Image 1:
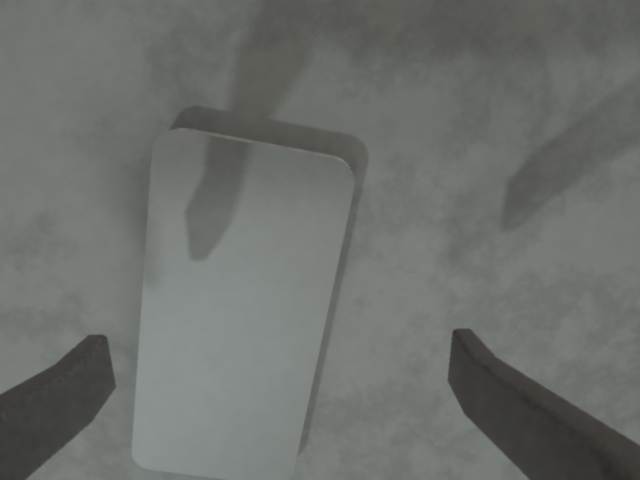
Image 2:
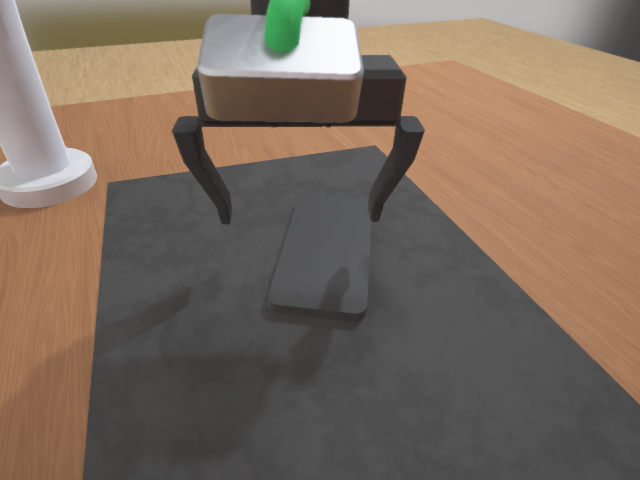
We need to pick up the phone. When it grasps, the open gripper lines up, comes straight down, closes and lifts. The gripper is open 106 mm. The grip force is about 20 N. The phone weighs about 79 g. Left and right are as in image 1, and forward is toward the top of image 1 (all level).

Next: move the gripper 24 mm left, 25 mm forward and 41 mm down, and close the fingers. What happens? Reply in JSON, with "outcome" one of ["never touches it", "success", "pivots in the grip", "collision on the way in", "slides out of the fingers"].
{"outcome": "success"}

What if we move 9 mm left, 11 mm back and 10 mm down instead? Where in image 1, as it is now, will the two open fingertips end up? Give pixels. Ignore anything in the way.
(103, 375) and (412, 370)
